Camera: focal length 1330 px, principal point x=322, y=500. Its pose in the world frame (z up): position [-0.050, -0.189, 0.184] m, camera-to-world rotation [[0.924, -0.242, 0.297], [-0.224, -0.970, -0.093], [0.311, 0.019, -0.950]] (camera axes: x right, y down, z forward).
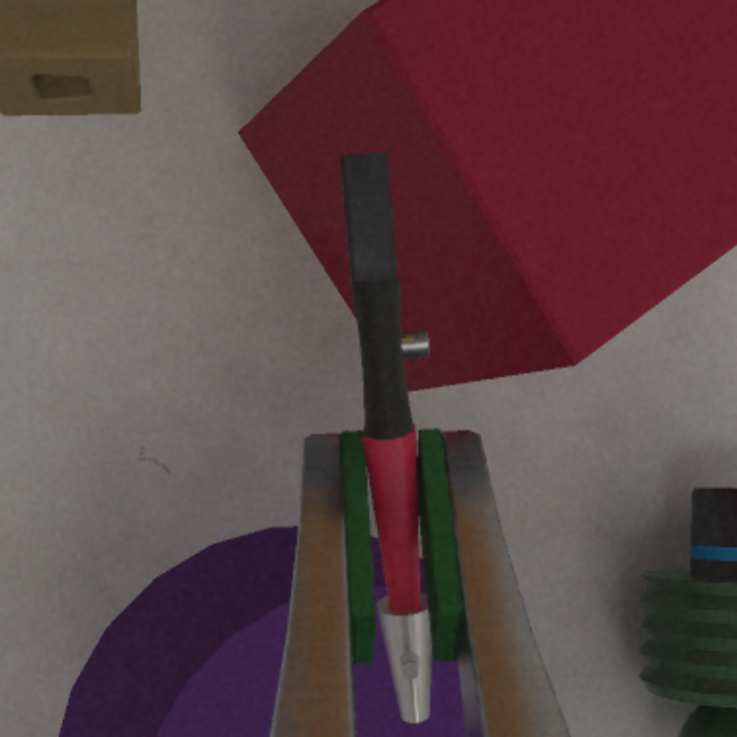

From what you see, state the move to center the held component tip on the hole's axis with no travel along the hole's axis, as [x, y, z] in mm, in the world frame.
[-23.5, 4.4, -9.8]

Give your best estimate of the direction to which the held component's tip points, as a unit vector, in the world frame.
[0.09, 0.99, 0.11]

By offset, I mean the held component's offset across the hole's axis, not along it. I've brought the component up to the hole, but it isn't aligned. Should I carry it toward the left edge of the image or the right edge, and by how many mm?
The left edge, 25.6 mm

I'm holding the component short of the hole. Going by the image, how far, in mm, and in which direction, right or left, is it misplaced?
25.6 mm, right

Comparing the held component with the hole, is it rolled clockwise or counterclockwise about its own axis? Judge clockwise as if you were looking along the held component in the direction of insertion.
counterclockwise

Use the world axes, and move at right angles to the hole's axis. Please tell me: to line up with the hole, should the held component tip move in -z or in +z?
-z

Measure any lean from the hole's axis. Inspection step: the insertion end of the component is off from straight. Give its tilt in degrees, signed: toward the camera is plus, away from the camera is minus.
11°

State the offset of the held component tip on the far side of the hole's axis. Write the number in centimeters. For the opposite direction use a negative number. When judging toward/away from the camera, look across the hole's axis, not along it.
-0.37

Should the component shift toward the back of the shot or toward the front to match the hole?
Toward the back
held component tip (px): x=363, y=156
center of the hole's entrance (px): x=62, y=88
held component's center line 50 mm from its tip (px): x=415, y=714
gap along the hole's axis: 0.76 cm
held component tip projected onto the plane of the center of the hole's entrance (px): x=359, y=67
